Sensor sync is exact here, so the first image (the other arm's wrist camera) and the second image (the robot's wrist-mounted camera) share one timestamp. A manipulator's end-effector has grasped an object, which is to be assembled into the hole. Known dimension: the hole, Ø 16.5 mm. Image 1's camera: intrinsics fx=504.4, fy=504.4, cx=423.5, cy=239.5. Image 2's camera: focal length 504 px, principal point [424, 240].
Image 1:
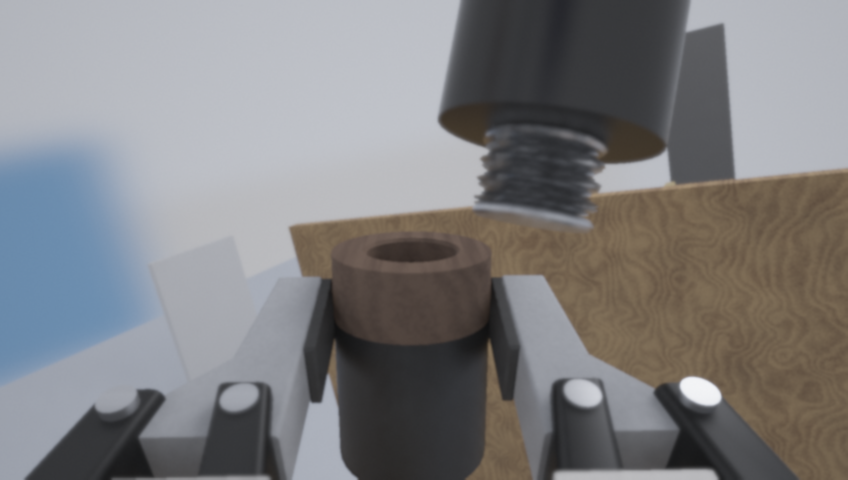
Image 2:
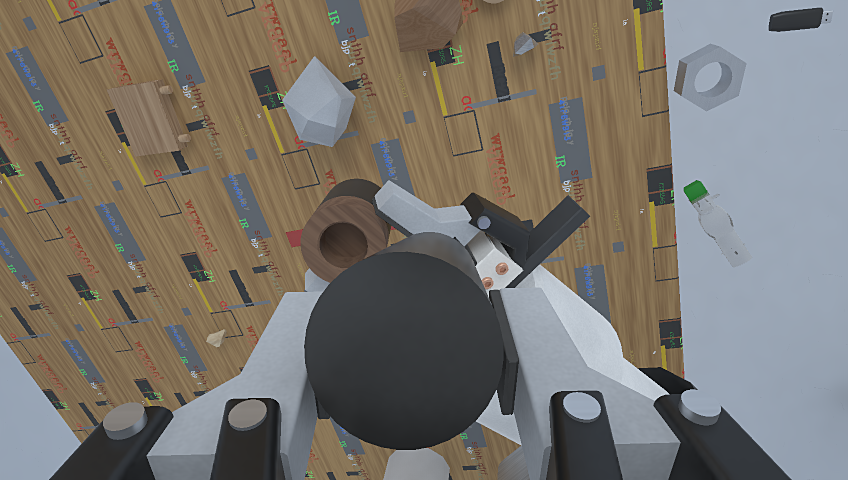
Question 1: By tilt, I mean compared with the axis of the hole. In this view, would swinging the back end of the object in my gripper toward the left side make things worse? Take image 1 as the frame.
No
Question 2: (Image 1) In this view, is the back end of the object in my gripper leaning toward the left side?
No
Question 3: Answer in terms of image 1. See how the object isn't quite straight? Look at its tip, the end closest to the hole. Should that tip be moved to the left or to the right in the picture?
Right
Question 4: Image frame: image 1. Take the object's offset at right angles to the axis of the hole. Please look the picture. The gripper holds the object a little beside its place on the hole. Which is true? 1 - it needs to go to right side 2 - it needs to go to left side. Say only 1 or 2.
2
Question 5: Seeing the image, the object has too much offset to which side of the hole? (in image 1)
The right
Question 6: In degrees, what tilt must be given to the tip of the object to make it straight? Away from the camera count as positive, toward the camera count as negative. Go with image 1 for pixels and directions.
+15°
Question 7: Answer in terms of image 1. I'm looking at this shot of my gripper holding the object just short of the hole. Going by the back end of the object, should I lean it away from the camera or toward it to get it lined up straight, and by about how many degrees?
Toward the camera, 15°
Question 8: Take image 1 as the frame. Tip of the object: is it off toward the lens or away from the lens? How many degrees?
Toward the lens, 15°
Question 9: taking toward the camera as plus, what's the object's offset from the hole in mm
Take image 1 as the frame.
+24.4 mm
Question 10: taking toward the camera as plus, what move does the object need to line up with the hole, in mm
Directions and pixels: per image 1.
-24.4 mm
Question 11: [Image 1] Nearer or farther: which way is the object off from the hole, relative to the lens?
Nearer
